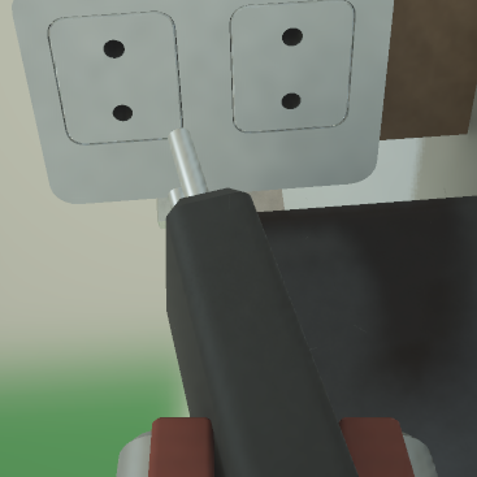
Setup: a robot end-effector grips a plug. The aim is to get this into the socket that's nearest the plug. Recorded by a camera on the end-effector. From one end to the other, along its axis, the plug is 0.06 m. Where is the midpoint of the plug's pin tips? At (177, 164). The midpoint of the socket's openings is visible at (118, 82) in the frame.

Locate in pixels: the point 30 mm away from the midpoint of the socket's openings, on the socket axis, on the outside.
(106, 164)
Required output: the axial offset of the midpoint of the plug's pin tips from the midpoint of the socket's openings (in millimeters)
32.5 mm
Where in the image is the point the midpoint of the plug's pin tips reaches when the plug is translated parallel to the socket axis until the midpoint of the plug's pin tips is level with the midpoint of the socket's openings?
(176, 75)
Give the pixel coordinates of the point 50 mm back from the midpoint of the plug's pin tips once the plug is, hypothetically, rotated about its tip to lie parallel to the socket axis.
(181, 444)
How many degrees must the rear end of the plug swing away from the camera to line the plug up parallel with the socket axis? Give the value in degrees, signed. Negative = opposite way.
-12
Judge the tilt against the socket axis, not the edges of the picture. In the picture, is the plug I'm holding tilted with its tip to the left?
Yes
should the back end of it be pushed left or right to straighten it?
left
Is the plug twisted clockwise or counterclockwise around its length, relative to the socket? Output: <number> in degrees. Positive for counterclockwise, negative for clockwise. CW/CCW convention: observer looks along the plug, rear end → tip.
-3
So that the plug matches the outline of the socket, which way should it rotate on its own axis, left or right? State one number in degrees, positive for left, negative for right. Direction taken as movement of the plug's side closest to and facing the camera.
3
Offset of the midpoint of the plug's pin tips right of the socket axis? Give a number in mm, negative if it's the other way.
14.3
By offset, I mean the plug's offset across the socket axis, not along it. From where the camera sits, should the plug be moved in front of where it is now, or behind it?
behind
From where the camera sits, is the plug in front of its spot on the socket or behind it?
in front
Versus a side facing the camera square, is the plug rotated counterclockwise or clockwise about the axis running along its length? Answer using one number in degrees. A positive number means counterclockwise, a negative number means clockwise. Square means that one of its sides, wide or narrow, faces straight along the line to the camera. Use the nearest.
-10
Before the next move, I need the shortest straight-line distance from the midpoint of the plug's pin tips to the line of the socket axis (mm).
14.6 mm
